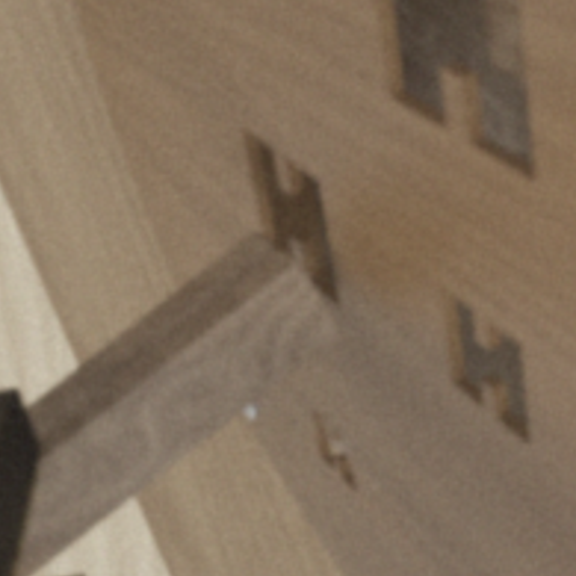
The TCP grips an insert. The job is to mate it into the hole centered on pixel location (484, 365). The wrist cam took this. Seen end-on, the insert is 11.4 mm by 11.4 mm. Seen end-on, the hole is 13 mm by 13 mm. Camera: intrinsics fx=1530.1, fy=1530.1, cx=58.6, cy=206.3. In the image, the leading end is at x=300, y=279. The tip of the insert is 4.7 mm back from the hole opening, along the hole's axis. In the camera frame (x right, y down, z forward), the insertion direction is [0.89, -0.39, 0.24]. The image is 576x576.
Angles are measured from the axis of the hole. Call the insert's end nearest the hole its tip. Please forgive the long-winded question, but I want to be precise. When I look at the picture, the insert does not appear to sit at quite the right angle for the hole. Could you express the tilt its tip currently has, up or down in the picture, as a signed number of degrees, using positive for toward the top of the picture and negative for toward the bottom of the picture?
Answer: +12°
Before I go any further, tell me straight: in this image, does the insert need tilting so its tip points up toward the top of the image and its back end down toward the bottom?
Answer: No
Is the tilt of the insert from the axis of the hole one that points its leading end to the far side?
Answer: no
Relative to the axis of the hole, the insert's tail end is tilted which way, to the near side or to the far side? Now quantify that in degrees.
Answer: far side, 12°
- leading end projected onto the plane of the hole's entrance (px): x=333, y=263
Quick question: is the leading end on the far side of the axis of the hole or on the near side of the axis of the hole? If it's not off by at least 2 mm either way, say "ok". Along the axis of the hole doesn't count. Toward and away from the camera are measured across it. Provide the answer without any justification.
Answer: far side
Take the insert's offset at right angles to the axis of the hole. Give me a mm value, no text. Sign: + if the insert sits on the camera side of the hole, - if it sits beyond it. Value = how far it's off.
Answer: -23.6
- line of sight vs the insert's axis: 80°
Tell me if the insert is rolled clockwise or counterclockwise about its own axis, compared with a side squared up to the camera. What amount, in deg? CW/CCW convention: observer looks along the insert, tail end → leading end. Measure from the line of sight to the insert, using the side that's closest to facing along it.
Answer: clockwise, 33°
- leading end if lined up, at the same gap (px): x=446, y=384
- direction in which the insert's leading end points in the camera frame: [0.79, -0.61, 0.07]
